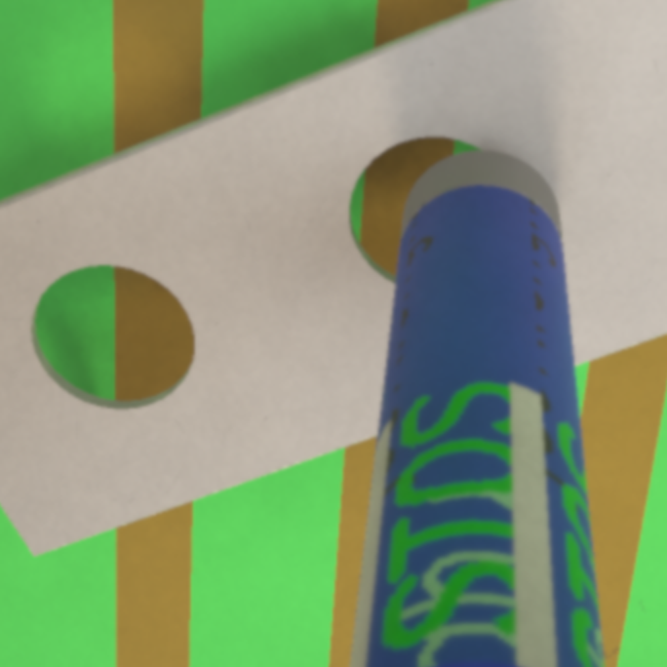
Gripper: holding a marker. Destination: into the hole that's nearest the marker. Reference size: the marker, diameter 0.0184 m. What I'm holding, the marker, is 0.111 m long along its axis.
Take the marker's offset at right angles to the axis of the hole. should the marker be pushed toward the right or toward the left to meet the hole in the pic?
toward the left

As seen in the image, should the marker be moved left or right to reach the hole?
Left
